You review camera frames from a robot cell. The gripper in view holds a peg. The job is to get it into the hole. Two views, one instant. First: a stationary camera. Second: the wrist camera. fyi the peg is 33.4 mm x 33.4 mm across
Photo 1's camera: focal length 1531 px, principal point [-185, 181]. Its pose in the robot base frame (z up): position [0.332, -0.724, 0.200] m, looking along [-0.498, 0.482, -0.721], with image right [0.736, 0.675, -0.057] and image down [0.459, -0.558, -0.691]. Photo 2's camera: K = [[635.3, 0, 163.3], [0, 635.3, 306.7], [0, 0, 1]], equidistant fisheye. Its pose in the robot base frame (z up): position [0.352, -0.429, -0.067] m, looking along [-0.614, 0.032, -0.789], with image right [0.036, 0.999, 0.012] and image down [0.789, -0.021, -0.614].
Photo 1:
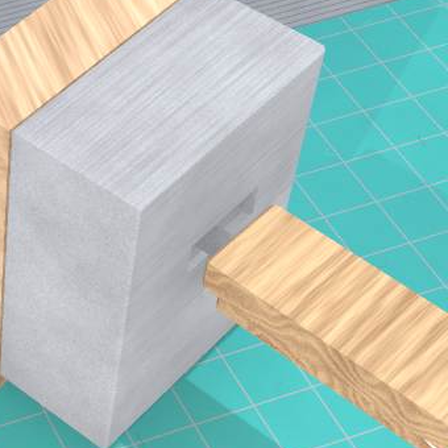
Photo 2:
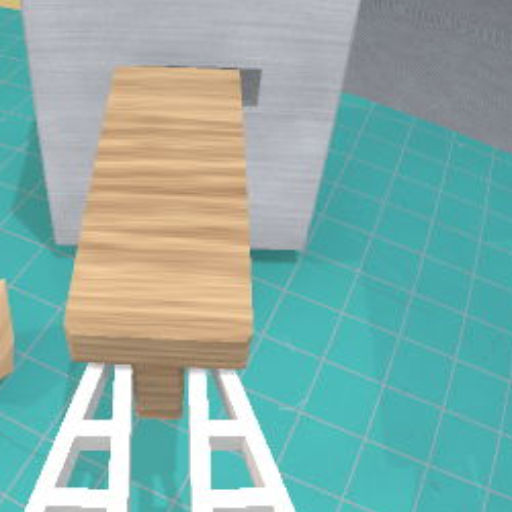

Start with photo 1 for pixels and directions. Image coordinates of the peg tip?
[231, 265]
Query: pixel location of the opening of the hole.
[218, 252]
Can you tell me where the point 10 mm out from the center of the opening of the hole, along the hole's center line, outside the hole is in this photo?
[244, 269]
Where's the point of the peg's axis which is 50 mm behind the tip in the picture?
[368, 357]
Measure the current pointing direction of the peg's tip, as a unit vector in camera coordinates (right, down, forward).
[-0.67, -0.52, 0.53]
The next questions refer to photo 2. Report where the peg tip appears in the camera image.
[176, 114]
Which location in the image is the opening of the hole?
[198, 115]
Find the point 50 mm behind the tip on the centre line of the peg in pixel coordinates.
[167, 241]
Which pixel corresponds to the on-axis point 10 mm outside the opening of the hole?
[198, 135]
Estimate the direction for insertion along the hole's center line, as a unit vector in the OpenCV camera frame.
[0.02, -0.79, 0.61]
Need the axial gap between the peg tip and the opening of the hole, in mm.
9 mm
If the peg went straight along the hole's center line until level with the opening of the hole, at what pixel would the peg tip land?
[176, 98]
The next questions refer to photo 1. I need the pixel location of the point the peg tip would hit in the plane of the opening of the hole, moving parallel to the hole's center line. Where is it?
[208, 251]
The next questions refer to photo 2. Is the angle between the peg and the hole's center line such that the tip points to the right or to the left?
Right
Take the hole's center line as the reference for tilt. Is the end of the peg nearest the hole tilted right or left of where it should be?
right
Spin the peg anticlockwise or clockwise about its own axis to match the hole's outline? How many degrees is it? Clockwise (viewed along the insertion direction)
Clockwise, 1 deg
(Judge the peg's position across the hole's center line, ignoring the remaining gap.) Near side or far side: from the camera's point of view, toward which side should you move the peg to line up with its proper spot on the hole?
Far side
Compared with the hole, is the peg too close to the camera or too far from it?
Too close
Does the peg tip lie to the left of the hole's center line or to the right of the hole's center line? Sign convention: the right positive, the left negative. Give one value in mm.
-6
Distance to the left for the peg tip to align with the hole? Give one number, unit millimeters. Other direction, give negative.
-6
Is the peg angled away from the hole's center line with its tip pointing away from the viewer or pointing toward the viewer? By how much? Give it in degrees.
Toward, 1 deg
